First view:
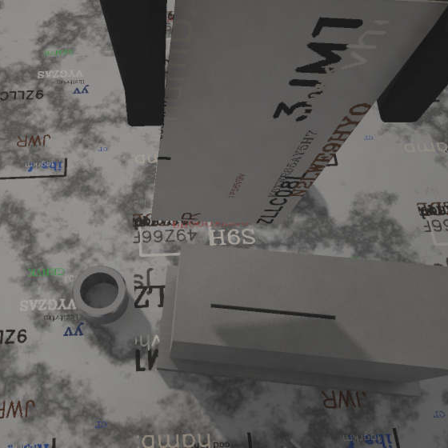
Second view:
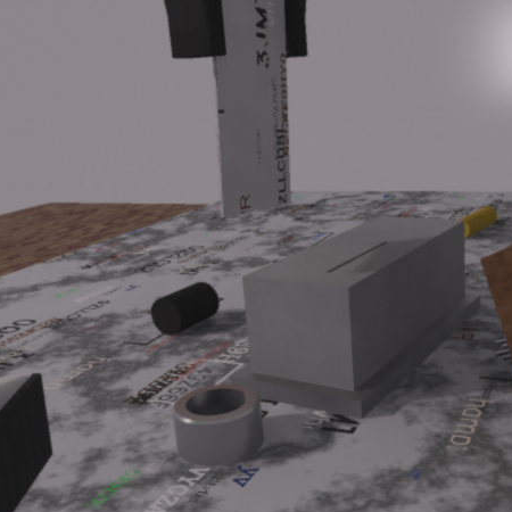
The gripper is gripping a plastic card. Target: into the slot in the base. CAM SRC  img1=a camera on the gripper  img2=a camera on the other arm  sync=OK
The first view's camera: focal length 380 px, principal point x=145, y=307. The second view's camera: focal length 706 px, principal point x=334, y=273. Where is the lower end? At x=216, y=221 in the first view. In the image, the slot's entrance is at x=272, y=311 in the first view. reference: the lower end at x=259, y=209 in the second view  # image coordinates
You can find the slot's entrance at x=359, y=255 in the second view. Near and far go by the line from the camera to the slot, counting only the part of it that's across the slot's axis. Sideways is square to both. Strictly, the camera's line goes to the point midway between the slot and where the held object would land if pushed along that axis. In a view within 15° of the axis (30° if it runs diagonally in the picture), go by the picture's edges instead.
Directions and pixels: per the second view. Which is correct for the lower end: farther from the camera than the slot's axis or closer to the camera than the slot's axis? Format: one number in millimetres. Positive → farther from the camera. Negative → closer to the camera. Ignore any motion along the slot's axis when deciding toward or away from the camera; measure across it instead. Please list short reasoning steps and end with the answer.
The second view: lower end at x=259, y=209, slot at x=359, y=255
The first view: lower end at x=216, y=221, slot at x=272, y=311
Let g be the gap along the axis, d the offset away from the second view's camera, and s the offset to the right in the second view
s ≈ -39.9 mm
In the second view it looks 20.4 mm out along the axis: 0.97 g + 0.24 d + 0.02 s = 20.4
In the first view it looks 11.8 mm out along the axis: 0.41 g + 0.87 d - 0.28 s = 11.8
Solving: g = 24.5 mm, d = -10.8 mm
Answer: -10.8
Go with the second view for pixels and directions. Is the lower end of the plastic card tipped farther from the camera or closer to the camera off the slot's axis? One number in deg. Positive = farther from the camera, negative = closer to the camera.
-3
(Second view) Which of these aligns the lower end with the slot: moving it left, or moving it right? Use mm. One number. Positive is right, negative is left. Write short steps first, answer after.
Lower end at x=259, y=209, slot at x=359, y=255
Gap along the axis ≈ 24.4 mm
Pushed straight in, it lands at x=264, y=268
Its miss has a component of 96.1 px left
Scale that way ≈ 2.41 px/mm
Offset = 96.1 / 2.41 = 39.9 mm
Answer: 39.9
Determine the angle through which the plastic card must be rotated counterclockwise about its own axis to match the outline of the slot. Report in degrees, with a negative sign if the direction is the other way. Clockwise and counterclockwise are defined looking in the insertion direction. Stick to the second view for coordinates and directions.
-6
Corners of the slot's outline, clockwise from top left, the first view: x=212, y=304, x=334, y=315, x=334, y=319, x=212, y=307
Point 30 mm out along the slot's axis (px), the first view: x=296, y=287
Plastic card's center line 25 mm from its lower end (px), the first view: x=232, y=184
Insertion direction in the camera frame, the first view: [0.03, 0.31, 0.95]
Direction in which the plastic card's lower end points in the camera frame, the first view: [-0.05, 0.30, 0.95]
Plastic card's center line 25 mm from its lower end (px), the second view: x=256, y=145
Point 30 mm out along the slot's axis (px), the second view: x=356, y=185
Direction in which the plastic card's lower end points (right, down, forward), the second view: [0.02, 0.98, 0.21]
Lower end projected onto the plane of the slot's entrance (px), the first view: x=208, y=248
